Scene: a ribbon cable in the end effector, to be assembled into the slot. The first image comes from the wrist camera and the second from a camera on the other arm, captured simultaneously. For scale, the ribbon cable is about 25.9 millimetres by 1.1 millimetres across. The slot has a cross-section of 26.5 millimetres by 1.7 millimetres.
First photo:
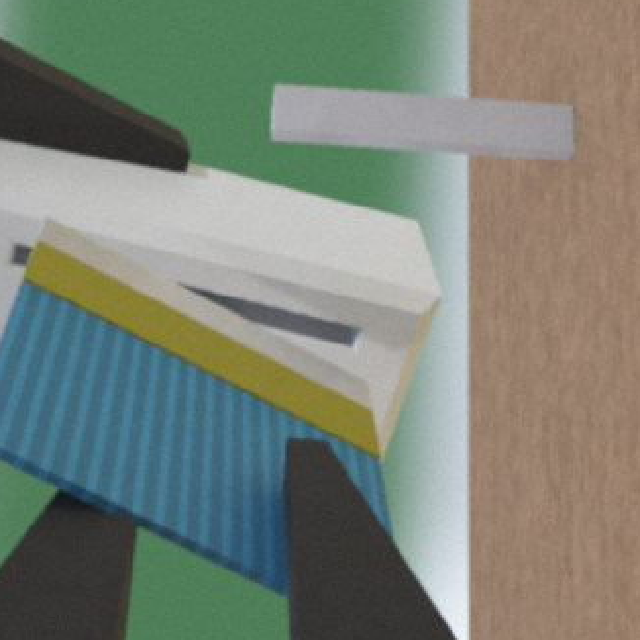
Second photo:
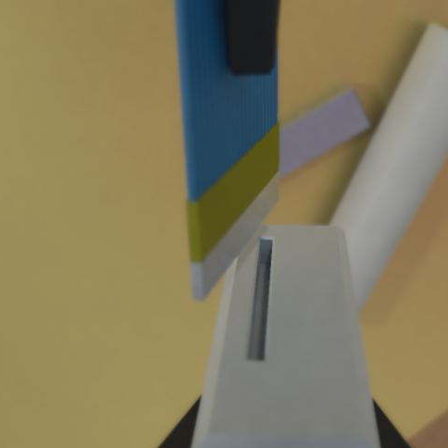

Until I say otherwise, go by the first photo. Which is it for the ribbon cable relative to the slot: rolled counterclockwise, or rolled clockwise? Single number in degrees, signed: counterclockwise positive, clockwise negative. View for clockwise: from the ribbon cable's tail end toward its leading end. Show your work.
Across its leading end, its midline runs from (43, 223) to (363, 387)
Matched to the slot, that would run from (28, 262) to (382, 350)
So it's rolled about 15° clockwise
Answer: -15
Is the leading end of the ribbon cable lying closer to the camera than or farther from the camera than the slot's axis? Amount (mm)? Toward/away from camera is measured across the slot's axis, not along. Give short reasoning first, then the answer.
The first photo: leading end at (206, 307), slot at (185, 297)
The second photo: leading end at (242, 242), slot at (261, 288)
Let g be the gap along the axis, d the offset away from the first photo's camera, and s the offset to the right in the first photo
s ≈ 1.6 mm
In the first photo it looks 0.5 mm out along the axis: 0.43 g + 0.9 d - 0.02 s = 0.5
In the second photo it looks 5.1 mm out along the axis: 0.86 g + 0.07 d + 0.5 s = 5.1
Solving: g = 5.2 mm, d = -1.9 mm
Answer: 1.9 mm closer
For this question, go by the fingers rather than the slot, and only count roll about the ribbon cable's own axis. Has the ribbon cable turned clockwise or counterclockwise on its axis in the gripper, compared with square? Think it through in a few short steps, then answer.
Across its leading end, its midline runs from (43, 223) to (363, 387)
Square in the fingers, that would run from (24, 300) to (390, 313)
So it's rolled about 28° clockwise
Answer: clockwise
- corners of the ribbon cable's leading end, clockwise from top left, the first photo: (47, 216), (367, 381), (359, 393), (40, 229)
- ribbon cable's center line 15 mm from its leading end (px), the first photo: (200, 416)
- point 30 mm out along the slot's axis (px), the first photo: (164, 539)
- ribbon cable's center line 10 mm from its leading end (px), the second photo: (240, 154)
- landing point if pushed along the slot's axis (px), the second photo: (243, 282)
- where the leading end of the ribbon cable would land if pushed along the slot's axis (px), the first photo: (208, 276)
